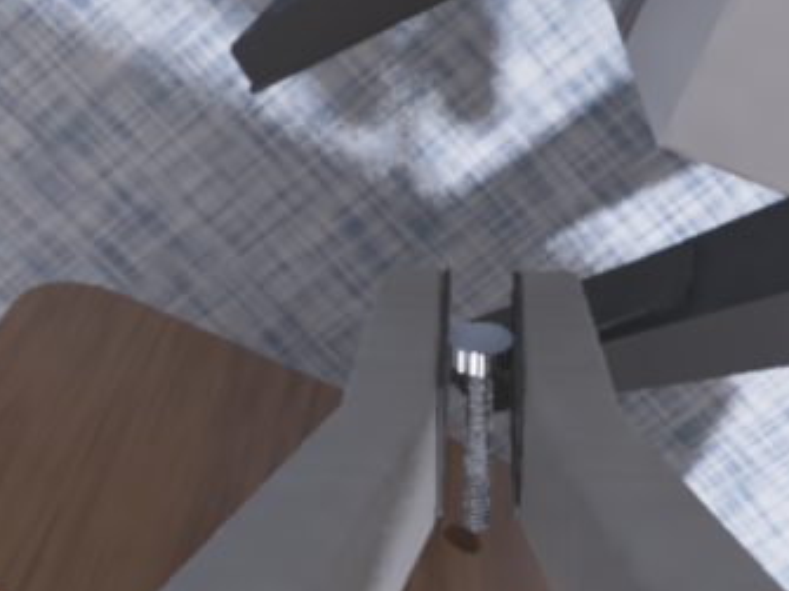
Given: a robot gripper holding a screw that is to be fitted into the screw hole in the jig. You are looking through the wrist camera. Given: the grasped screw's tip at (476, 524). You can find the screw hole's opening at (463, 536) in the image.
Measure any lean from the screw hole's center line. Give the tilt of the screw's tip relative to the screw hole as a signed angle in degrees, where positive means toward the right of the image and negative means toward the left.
+24.2°

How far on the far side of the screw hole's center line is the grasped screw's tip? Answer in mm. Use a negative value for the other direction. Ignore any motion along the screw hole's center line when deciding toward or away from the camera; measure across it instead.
0.6

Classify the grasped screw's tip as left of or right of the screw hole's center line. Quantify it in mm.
Right, 0.5 mm

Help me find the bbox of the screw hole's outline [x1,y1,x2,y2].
[445, 521, 481, 551]

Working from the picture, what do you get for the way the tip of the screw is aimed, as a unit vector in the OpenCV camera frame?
[-0.02, 0.95, 0.32]

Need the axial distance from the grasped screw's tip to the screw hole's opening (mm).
1.7 mm

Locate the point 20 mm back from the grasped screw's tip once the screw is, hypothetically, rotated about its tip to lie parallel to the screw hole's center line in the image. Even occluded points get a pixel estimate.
(558, 386)

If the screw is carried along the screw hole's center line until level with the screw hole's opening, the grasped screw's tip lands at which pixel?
(469, 536)
